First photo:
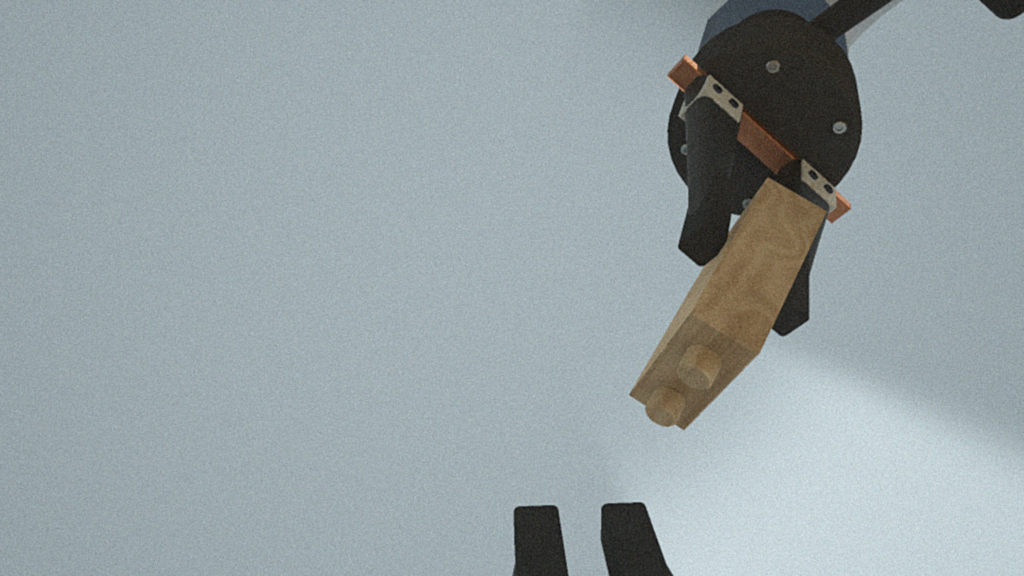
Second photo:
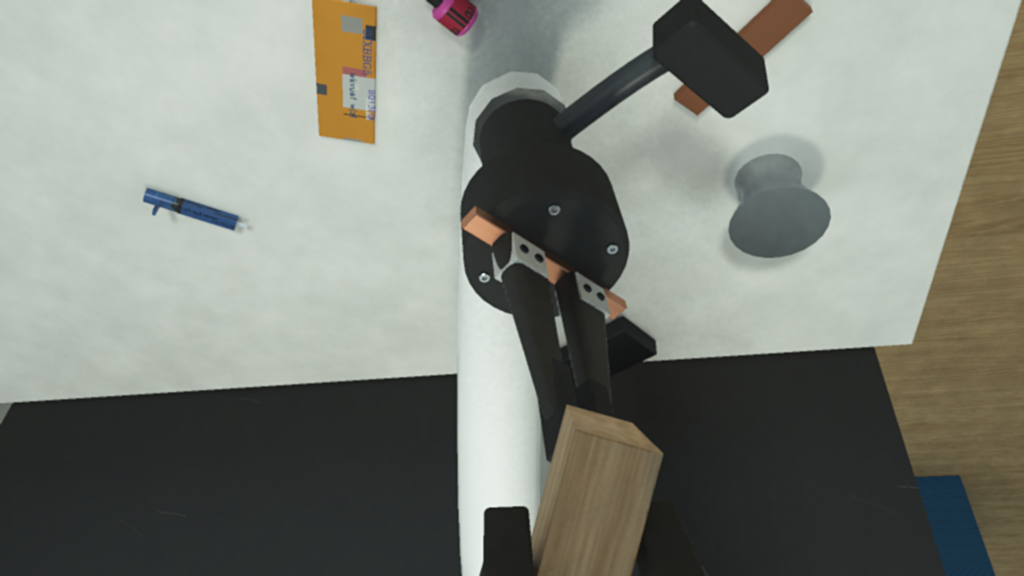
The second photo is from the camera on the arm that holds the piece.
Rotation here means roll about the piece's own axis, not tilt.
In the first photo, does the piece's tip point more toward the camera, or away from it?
Toward
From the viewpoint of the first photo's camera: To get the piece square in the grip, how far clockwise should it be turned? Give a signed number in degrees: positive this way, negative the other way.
17
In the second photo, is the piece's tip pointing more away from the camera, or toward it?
Away
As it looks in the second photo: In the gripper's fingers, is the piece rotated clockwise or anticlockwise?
Clockwise
